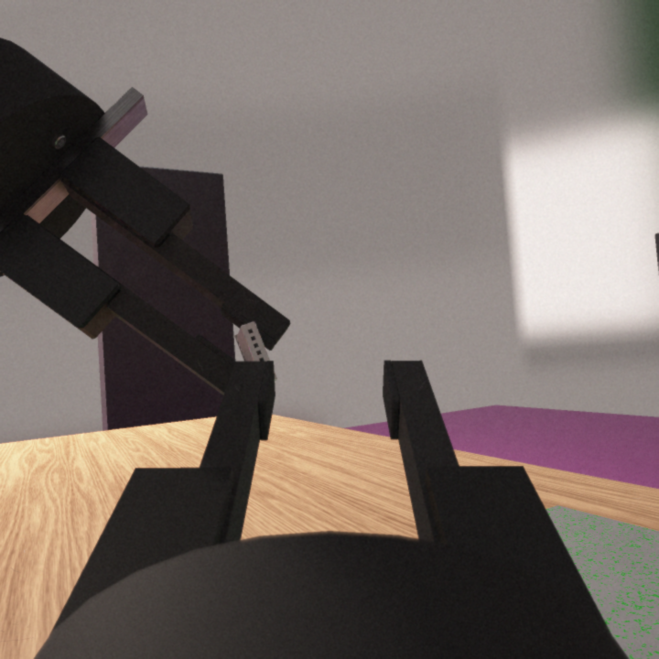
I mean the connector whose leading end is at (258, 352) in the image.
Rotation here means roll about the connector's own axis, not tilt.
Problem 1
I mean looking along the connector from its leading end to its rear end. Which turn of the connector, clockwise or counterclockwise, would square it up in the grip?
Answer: Counterclockwise
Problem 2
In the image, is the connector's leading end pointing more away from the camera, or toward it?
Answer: Toward
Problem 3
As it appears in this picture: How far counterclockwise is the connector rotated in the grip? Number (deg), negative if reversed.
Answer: -32
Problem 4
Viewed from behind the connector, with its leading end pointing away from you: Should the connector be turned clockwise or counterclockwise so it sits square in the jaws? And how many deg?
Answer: Clockwise, 32 degrees
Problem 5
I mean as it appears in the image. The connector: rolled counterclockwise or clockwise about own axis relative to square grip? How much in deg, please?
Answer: Clockwise, 32 degrees
